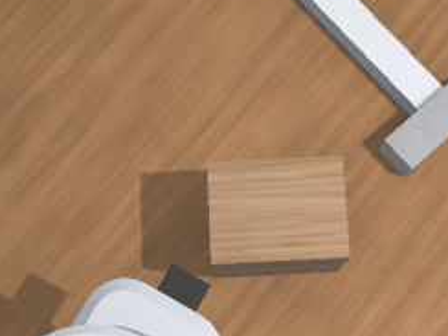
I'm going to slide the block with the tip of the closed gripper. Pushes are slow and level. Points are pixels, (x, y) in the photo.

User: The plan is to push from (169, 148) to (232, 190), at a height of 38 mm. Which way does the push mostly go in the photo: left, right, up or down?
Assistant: right

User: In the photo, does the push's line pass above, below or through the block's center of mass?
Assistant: Through it

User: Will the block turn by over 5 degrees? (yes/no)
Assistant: no
